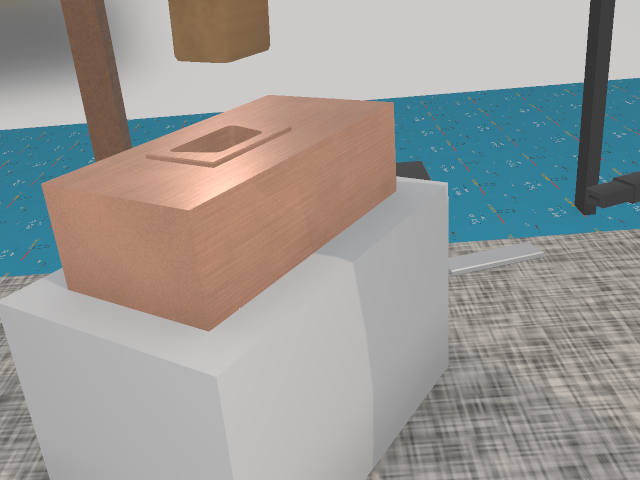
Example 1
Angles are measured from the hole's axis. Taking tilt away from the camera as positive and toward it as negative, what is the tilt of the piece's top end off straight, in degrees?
-3°
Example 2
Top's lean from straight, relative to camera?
3° toward the camera.
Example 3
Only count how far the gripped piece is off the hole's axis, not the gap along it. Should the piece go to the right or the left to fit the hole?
It should go to the left.
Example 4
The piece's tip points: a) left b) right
a
